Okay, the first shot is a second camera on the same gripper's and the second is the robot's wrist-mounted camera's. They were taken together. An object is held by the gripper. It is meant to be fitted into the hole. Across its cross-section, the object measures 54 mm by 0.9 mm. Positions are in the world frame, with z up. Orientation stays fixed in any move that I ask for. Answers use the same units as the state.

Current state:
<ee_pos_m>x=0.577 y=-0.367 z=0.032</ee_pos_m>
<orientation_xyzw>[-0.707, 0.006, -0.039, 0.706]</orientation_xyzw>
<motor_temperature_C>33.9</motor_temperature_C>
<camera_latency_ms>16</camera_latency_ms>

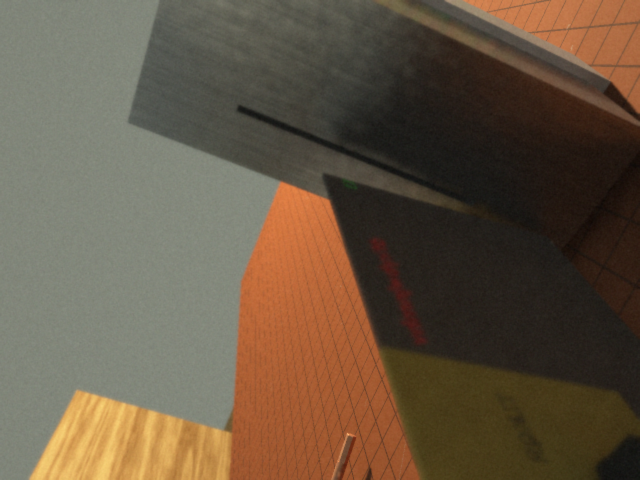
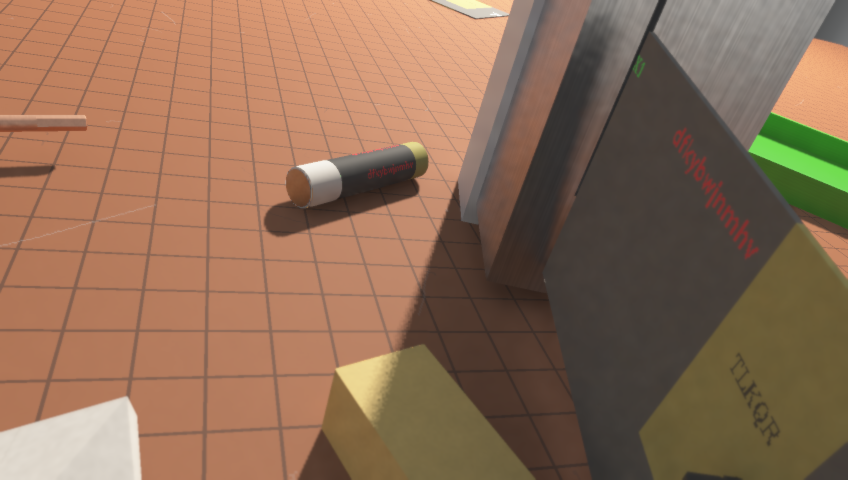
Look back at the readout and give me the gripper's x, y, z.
x=0.577 y=-0.367 z=0.032
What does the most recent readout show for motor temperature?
33.9 C
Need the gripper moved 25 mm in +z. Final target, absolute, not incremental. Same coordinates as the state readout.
x=0.577 y=-0.367 z=0.057
